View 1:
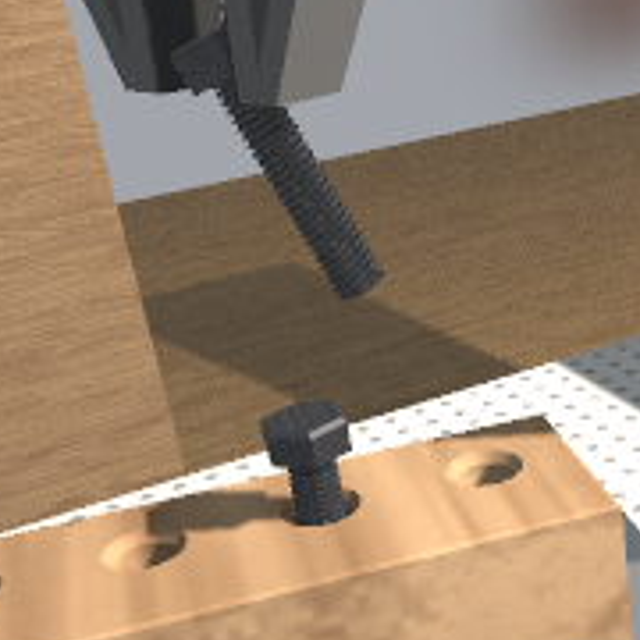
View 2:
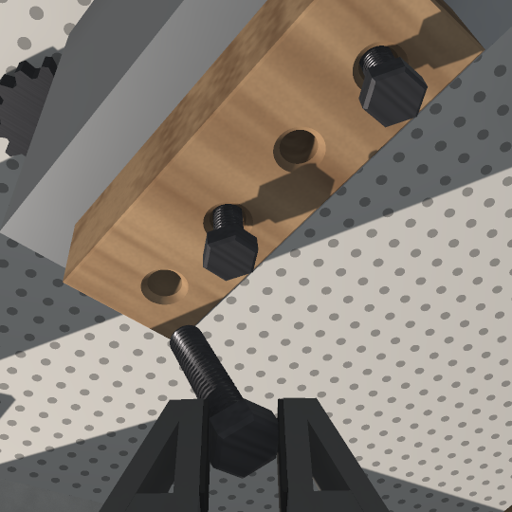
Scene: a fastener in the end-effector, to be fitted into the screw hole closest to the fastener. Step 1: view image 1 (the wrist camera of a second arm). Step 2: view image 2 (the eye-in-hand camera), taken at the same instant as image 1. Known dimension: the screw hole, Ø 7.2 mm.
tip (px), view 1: (362, 286)
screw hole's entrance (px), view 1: (484, 467)
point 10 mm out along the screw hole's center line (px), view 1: (474, 394)
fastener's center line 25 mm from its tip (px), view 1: (236, 76)
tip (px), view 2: (185, 339)
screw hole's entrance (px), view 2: (164, 287)
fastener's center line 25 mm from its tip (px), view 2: (237, 428)
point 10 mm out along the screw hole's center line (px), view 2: (163, 320)
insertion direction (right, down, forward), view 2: [-0.08, -0.60, 0.79]
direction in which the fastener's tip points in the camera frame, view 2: [-0.38, -0.39, 0.84]
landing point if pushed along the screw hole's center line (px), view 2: (186, 243)
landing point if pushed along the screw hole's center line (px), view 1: (399, 500)

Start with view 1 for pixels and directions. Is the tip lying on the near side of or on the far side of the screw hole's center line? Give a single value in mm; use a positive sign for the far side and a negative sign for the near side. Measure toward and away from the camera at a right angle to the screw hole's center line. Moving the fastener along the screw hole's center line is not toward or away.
-5.4

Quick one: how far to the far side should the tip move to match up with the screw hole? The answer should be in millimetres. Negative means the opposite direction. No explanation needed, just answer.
5.4

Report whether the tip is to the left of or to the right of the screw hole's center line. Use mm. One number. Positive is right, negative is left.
-10.9

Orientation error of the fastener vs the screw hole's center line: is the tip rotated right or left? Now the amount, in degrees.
right, 21°

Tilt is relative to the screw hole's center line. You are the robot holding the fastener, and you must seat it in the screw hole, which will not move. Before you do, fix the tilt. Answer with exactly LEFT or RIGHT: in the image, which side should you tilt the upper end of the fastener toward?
RIGHT

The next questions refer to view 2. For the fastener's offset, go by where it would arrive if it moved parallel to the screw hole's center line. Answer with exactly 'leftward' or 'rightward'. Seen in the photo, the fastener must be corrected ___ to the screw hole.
leftward

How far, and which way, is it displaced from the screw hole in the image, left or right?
4.2 mm right

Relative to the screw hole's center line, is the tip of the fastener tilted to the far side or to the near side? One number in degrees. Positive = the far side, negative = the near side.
13

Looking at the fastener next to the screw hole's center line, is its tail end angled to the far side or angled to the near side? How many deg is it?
near side, 13°
